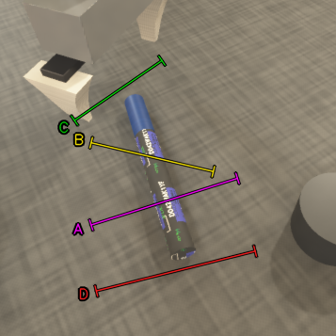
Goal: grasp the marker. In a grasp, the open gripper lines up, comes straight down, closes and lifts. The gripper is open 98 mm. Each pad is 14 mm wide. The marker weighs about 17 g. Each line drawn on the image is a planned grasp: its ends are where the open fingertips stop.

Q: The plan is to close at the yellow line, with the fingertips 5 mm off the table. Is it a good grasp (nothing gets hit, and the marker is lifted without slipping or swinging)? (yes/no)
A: yes
